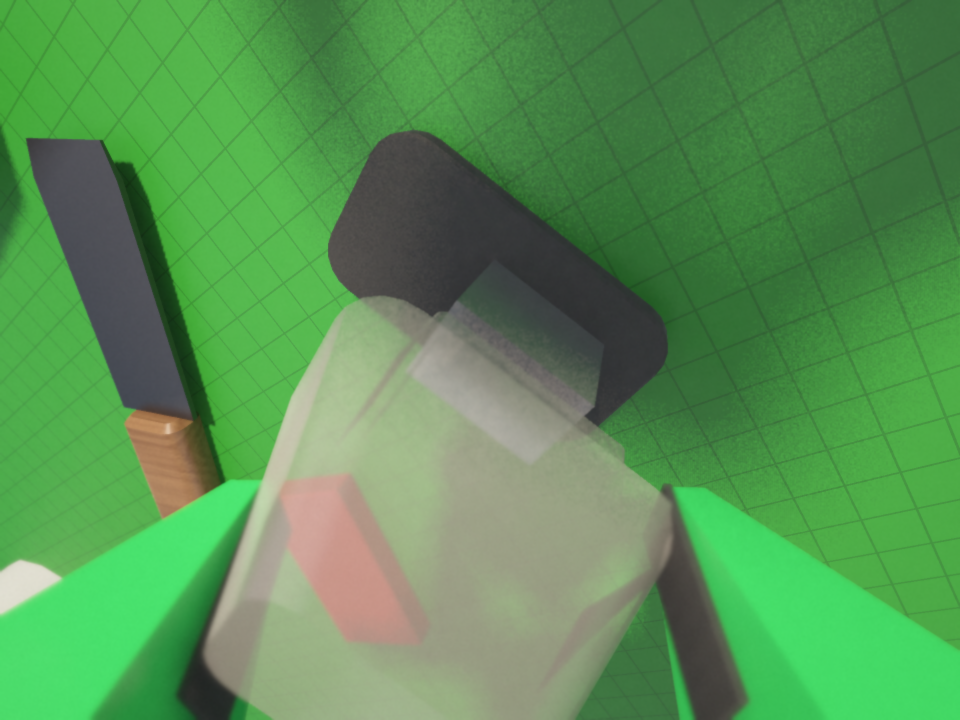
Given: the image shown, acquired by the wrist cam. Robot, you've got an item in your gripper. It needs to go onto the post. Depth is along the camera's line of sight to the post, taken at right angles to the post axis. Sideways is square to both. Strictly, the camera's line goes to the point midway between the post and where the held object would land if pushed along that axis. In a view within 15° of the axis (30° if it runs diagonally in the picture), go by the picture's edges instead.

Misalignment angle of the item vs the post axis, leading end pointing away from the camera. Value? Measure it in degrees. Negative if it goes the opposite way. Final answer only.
0
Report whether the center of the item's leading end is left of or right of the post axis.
right
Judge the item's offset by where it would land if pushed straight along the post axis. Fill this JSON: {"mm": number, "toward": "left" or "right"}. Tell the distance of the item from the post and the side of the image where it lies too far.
{"mm": 1.9, "toward": "right"}
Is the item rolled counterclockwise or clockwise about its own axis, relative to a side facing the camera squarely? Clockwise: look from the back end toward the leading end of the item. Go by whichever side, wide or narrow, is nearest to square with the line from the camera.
clockwise
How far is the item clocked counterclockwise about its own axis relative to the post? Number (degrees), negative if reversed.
0
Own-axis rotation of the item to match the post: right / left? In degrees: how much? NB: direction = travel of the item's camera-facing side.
0 degrees
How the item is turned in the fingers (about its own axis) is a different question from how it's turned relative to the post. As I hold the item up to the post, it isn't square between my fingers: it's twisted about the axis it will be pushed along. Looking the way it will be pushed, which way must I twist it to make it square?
Counterclockwise
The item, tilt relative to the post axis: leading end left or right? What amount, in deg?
0 degrees
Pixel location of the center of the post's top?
(495,388)
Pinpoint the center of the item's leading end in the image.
(491,427)
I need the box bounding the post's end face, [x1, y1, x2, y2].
[405, 300, 594, 465]
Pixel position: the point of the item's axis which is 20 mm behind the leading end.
(442,536)
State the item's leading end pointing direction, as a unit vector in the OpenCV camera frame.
[0.27, -0.45, 0.85]
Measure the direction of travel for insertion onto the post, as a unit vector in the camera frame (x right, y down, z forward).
[0.28, -0.45, 0.85]
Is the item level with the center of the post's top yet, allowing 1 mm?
no
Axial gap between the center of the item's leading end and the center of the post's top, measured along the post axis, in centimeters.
1.00 cm
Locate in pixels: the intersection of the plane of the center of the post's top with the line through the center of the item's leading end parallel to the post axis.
(508,390)
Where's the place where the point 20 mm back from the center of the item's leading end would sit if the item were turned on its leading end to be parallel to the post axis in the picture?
(441,535)
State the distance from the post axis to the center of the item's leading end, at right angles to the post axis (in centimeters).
0.20
